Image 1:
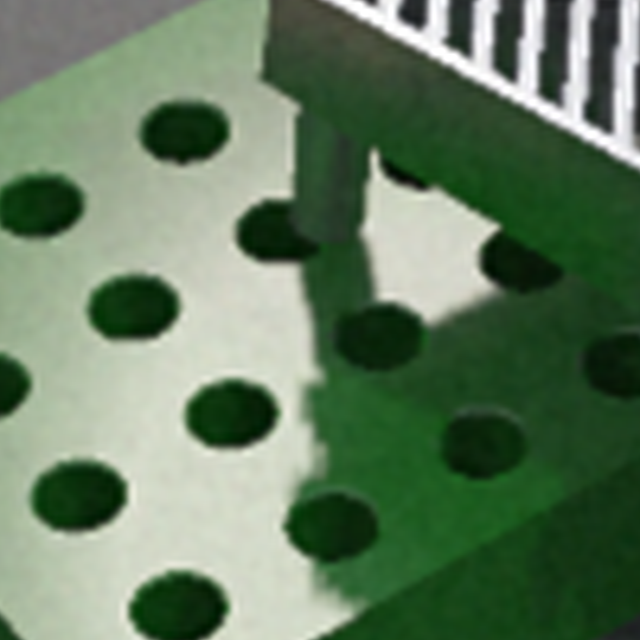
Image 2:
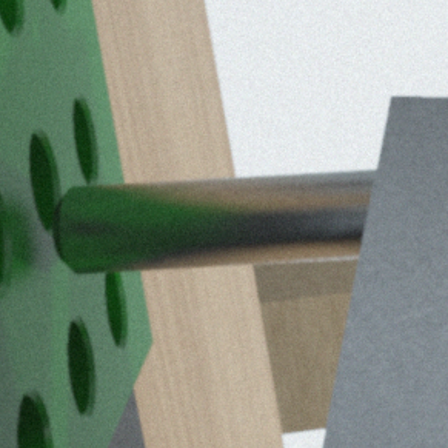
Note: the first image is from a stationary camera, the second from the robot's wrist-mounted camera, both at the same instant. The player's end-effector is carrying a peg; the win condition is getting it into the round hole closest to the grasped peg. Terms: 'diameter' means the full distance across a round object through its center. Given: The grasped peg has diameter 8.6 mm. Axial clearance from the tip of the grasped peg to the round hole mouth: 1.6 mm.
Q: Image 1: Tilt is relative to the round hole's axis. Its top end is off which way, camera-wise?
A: Toward the camera.
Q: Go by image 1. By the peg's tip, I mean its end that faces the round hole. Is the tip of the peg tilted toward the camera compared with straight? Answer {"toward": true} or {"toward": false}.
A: {"toward": false}
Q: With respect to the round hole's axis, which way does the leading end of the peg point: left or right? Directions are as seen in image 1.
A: Left
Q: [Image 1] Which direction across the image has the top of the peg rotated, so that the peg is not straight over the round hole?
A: Right
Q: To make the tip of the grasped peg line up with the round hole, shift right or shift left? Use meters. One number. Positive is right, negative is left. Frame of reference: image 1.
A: -0.005
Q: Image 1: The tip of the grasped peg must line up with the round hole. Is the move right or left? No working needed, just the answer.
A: Left
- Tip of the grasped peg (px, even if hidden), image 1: (328, 221)
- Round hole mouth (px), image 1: (280, 231)
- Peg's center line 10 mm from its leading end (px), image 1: (332, 164)
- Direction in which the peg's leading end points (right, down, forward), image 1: [-0.12, 0.55, 0.83]
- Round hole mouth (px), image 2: (45, 181)
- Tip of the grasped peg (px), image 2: (63, 231)
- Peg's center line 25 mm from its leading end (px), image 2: (318, 216)
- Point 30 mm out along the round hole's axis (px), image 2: (349, 146)
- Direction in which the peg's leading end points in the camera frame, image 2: [-1.00, 0.06, 0.04]
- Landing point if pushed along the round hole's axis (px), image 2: (46, 233)
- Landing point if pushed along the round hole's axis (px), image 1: (329, 231)
